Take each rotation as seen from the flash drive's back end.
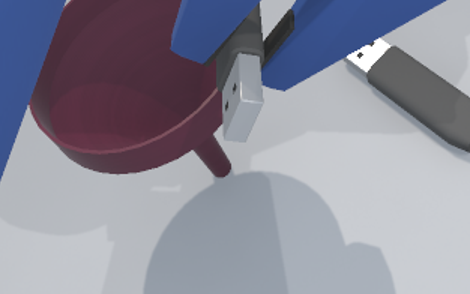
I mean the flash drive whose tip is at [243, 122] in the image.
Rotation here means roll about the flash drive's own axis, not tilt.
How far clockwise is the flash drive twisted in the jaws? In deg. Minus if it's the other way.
+12

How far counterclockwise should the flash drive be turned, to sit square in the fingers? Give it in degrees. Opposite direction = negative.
+12
